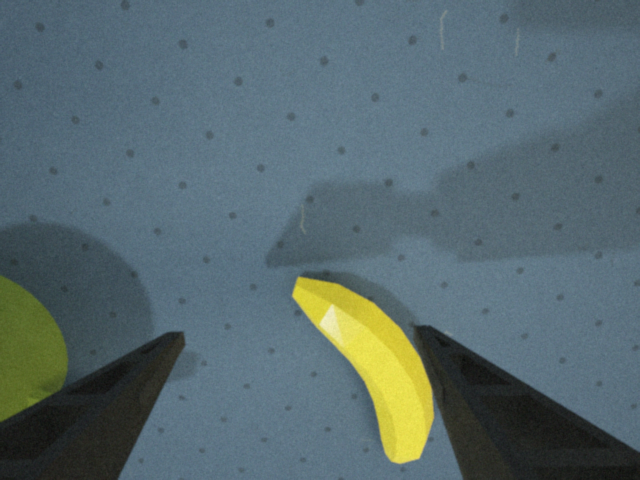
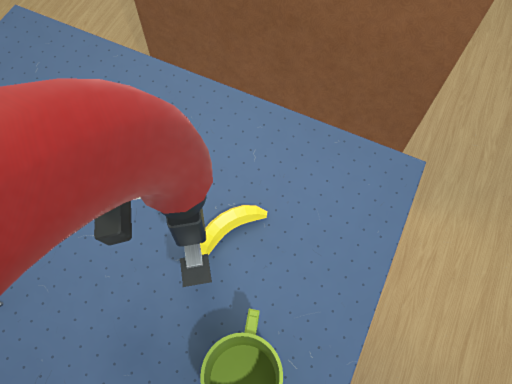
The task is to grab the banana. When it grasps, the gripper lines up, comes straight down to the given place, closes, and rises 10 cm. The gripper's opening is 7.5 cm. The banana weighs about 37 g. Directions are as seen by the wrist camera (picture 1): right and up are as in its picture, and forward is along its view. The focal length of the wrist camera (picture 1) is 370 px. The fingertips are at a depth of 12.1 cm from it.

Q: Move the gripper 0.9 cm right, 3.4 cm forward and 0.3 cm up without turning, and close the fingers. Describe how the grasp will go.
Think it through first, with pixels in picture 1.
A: Open fingertips: (234, 308) and (413, 303)
Their height above the table: 1.2 cm
Way in: clear.
The fingers overlap it by 1.0 cm from their tips.
They meet a corner or a slope.
That's too steep for friction to hold.
Answer: It slips out of the fingers as they lift.

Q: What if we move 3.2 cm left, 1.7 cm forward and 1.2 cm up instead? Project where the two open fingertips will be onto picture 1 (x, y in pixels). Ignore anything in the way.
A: (116, 293) and (316, 288)

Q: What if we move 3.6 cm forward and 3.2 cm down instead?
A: (215, 389) and (391, 385)
